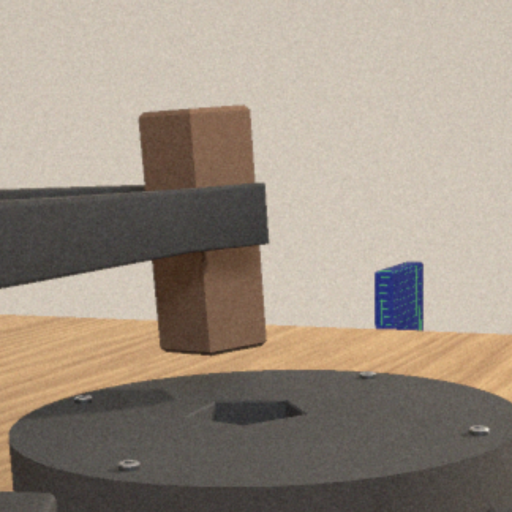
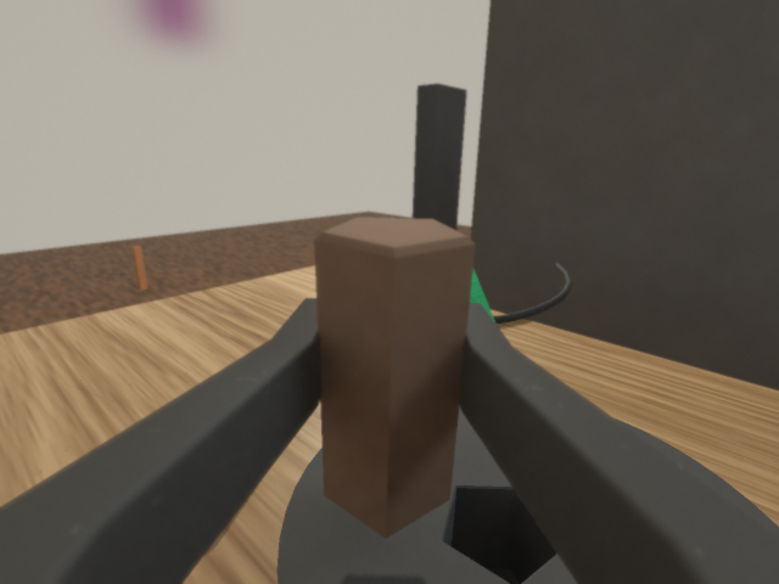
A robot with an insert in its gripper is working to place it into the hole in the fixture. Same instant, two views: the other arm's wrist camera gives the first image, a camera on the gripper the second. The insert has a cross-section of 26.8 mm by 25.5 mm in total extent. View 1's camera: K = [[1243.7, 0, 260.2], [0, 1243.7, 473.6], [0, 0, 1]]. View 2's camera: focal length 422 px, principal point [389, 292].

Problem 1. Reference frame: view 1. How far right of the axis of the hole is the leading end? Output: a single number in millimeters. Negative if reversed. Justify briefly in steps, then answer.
Leading end at [215, 346], hole at [247, 411]
Gap along the axis ≈ 11.4 mm
Pushed straight in, it lands at [216, 390]
Its miss has a component of 29.7 px left
Scale that way ≈ 4.06 px/mm
Offset = 29.7 / 4.06 = 7.3 mm
Answer: -7.3
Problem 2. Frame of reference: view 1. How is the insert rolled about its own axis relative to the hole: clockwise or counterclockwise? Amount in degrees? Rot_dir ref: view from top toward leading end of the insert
0 degrees
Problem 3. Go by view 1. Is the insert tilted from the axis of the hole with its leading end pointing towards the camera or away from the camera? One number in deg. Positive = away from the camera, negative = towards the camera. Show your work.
If it were straight, the insert would be seen about 81° from end-on
It's seen about 80° from end-on
Its top leans 81 - 80 = 1° towards the camera, so its leading end points away from the camera
Answer: +1
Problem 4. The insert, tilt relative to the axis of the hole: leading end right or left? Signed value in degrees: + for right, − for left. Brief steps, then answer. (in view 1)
Leading end at [215, 346]
50 mm back along its center line: [198, 143]
If it were straight, that would be at [206, 142]
The difference has a component of 8.2 px left
At about 4.12 px/mm, that's 8.2 / 4.12 = 2.0 mm
Its top leans asin(2.0 / 50) = 2° that way, so its leading end points right
Answer: +2
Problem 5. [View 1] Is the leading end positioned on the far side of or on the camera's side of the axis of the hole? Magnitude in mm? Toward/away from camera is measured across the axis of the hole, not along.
25.6 mm to the far side
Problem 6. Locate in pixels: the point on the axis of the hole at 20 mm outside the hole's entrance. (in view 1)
[244, 326]
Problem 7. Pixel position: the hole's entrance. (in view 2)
[500, 525]
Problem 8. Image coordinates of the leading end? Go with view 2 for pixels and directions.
[387, 485]
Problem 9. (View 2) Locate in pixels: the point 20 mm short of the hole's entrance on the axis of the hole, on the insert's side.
[509, 454]
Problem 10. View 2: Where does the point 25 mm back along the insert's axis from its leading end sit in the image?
[390, 390]
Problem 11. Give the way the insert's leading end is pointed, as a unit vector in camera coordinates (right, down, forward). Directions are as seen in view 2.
[-0.03, 0.94, 0.35]
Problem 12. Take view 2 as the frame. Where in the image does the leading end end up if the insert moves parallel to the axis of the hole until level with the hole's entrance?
[386, 525]
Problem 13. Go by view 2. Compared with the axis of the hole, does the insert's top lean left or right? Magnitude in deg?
1 degree right
